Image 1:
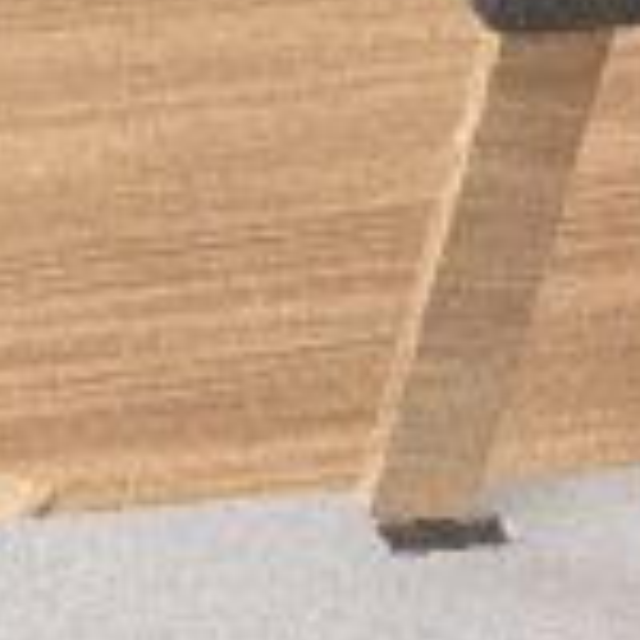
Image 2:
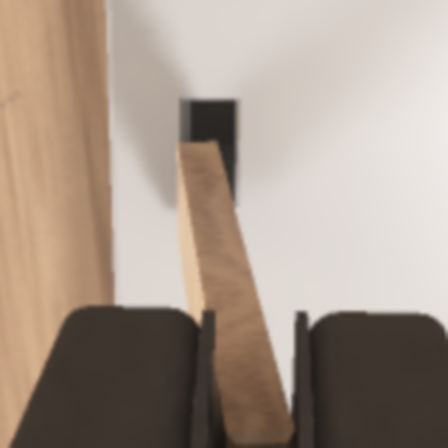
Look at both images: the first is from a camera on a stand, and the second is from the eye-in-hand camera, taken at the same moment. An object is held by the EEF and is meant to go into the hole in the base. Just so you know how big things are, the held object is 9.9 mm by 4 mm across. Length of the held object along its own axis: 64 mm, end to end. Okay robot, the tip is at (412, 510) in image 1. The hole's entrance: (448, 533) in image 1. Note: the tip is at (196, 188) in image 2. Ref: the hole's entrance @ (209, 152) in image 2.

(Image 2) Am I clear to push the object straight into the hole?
No. Tilt the object's tail end 5 degrees to the left and 9 degrees further from the camera, pivoting on its tip. Shift the object 0.9 mm to the right and 3.2 mm nearer to the camera. Then slide it straight in.
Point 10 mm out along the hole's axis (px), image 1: (455, 432)
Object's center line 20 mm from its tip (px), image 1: (467, 318)
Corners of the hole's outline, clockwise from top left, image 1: (378, 525), (500, 515), (518, 542), (396, 552)
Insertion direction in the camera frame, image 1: [-0.02, 0.87, 0.49]
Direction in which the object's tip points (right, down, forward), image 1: [-0.19, 0.82, 0.54]
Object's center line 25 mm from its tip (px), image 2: (213, 275)
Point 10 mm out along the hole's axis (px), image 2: (205, 196)
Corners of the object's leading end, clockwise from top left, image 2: (182, 146), (210, 145), (210, 229), (182, 230)
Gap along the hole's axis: 1.9 mm
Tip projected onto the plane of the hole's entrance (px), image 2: (197, 180)
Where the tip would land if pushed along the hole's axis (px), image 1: (411, 530)

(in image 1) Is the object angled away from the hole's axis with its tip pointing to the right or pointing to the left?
Left

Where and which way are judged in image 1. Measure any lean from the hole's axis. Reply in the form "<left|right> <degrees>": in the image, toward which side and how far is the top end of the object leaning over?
right 10
